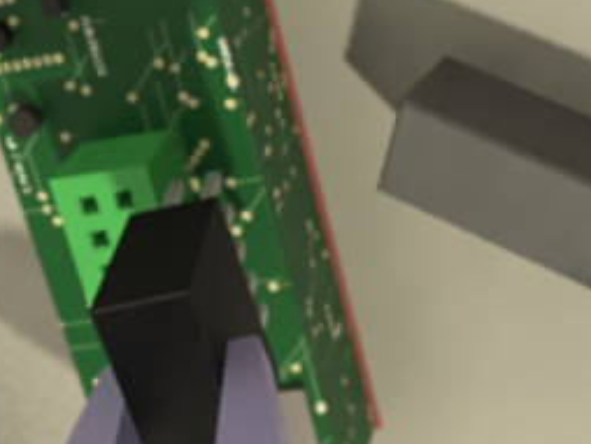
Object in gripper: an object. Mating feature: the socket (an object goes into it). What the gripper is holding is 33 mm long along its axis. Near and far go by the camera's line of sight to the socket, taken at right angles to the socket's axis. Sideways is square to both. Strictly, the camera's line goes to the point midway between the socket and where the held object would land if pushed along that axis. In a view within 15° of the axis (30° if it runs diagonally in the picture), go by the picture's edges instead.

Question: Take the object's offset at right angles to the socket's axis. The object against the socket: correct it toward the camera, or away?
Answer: away
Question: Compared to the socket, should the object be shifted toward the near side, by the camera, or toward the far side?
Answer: Toward the far side, 11 mm.
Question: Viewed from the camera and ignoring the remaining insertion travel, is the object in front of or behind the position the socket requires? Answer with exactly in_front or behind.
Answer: in_front
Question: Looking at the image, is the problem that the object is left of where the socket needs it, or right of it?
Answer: It's right of it.
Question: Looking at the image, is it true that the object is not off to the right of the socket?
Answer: No
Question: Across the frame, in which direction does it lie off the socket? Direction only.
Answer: right
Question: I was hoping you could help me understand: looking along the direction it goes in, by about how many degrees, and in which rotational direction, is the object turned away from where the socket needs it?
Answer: 2° counterclockwise
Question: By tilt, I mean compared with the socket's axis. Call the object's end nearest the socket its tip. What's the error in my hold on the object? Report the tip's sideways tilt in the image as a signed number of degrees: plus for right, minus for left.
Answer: -7°
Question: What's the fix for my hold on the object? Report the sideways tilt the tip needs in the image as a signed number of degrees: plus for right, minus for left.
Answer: 7°
